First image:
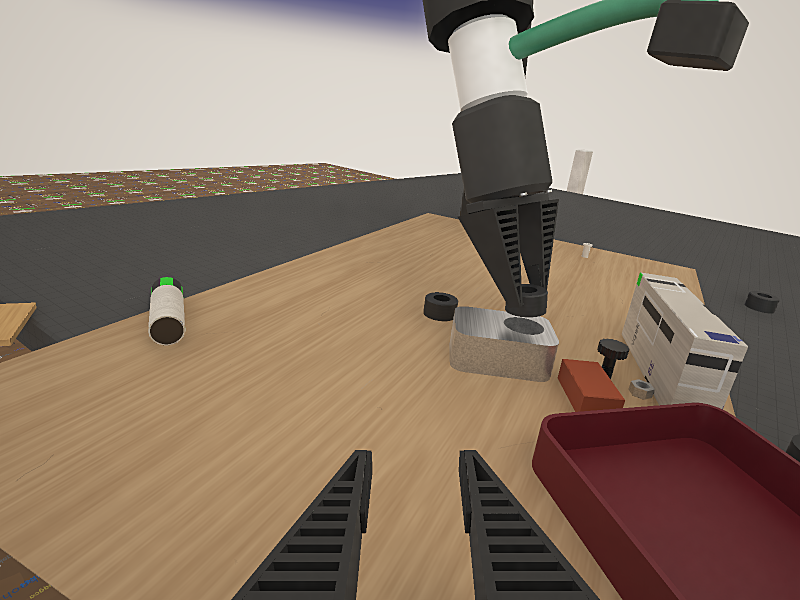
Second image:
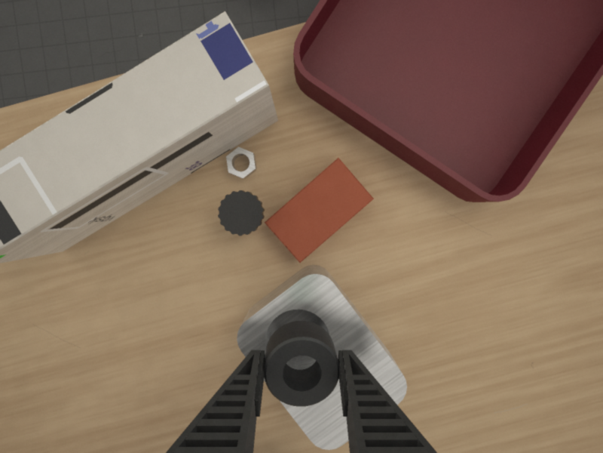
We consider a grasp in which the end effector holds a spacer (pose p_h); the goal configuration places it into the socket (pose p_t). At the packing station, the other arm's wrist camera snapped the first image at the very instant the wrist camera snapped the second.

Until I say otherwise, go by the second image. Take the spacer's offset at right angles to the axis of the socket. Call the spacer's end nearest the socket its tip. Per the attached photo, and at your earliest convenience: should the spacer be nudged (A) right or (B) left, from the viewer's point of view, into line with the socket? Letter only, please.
B
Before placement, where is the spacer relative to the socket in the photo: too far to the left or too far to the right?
It's too far to the right.
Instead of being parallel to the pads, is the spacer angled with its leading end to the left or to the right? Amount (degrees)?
3 degrees left
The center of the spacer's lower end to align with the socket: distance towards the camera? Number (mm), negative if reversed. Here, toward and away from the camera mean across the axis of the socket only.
+1
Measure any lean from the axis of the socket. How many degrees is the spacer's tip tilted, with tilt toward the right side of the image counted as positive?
-3°
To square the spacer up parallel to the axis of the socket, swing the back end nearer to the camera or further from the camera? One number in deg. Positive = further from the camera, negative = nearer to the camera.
-7
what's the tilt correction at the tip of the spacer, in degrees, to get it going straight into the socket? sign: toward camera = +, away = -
-7°
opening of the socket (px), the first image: (523,325)
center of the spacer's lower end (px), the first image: (525,310)
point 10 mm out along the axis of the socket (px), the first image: (526,312)
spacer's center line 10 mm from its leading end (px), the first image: (526,296)
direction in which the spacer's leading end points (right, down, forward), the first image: [0.02, 0.95, 0.32]
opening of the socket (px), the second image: (297,341)
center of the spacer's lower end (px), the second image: (300,353)
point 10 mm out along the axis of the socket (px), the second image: (297,350)
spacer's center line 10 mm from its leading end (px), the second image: (301,366)
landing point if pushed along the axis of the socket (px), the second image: (300,343)
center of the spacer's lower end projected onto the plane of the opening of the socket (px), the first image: (522,325)
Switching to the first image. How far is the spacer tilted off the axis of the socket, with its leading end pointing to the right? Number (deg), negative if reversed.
+8
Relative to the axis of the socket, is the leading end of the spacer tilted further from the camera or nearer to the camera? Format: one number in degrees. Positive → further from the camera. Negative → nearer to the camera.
-1
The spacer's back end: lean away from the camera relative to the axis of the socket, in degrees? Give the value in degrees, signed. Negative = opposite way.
+1
